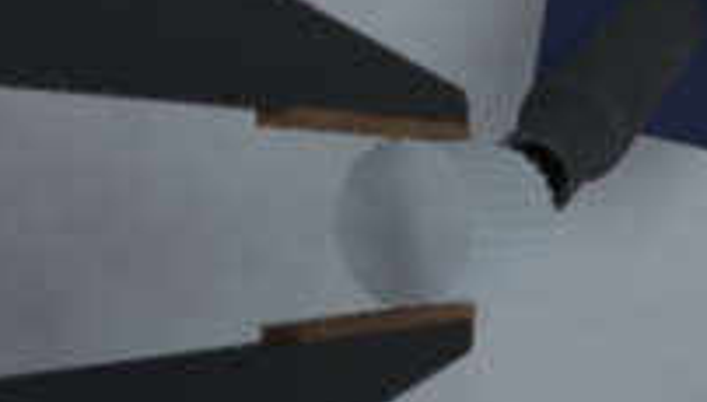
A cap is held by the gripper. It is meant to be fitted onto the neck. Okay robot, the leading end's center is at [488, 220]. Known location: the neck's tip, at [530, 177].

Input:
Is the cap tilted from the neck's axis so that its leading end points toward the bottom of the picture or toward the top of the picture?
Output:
Down

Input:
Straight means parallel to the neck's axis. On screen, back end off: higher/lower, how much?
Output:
Higher, 17°

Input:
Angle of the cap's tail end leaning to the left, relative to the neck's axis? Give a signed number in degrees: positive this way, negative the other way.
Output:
13
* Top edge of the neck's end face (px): [529, 133]
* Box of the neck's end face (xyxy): [486, 133, 575, 220]
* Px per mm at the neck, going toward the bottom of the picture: 8.0
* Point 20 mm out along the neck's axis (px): [481, 234]
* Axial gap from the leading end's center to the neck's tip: 17 mm
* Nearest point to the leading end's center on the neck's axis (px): [489, 225]
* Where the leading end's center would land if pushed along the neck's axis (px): [529, 172]
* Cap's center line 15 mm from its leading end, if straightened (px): [443, 272]
